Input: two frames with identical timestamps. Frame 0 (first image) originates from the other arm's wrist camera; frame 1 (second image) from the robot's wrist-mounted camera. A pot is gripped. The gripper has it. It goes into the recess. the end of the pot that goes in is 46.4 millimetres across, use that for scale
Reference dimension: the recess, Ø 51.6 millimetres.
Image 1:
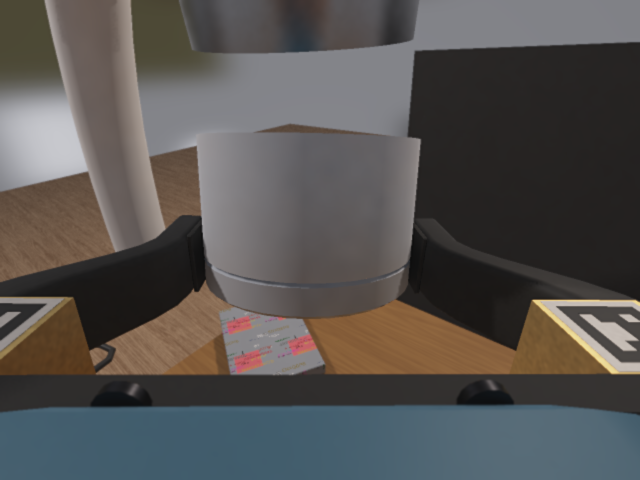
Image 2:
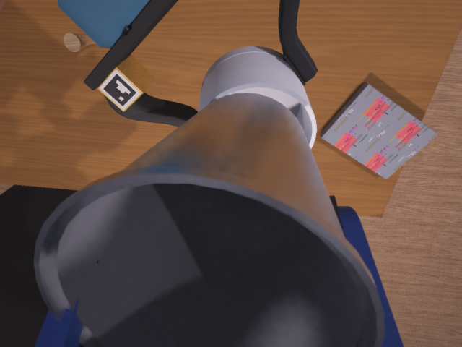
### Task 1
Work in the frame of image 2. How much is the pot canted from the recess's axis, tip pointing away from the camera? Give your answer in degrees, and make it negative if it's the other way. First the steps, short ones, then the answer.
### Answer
If it were straight, the pot would be seen about 42° from end-on
It's seen about 25° from end-on
Its rear end leans 42 - 25 = 17° toward the camera, so its tip points away from the camera
Answer: 17

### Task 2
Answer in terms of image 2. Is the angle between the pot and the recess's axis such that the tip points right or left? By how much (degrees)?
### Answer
right, 8°

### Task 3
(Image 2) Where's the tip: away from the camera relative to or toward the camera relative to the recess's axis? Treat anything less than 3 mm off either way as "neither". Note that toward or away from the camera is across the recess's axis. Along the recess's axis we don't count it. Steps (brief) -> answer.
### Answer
Image 2: tip at x=245, y=153, recess at x=255, y=139
Image 1: tip at x=303, y=41, recess at x=309, y=138
Let g be the gap along the axis, d the offset away from image 2's camera, and s the offset to the right in image 2
s ≈ -4.4 mm
In image 2 it looks 5.1 mm out along the axis: 0.63 g + 0.78 d + 0.02 s = 5.1
In image 1 it looks 20.0 mm out along the axis: 1.0 g - 0.03 d - 0.02 s = 20.0
Solving: g = 19.6 mm, d = -9.2 mm
Answer: toward

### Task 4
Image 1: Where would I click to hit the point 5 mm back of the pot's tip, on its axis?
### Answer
x=301, y=13

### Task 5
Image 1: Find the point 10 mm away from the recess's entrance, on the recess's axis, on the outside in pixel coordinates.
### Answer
x=310, y=97

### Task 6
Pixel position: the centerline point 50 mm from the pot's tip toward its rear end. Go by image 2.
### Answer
x=220, y=241

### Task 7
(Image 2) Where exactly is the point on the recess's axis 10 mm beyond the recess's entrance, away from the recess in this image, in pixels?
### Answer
x=256, y=153

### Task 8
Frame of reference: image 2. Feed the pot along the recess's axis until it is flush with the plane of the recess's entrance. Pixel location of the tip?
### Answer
x=244, y=123

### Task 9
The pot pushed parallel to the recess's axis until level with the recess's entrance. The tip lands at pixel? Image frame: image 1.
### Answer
x=302, y=136

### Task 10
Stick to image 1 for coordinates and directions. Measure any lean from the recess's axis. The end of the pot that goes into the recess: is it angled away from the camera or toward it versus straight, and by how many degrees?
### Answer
Away from the camera, 19°

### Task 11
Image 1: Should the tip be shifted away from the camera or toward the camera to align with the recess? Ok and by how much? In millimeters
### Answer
away, 10.0 mm

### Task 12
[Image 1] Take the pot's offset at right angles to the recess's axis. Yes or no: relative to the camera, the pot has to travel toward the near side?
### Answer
No
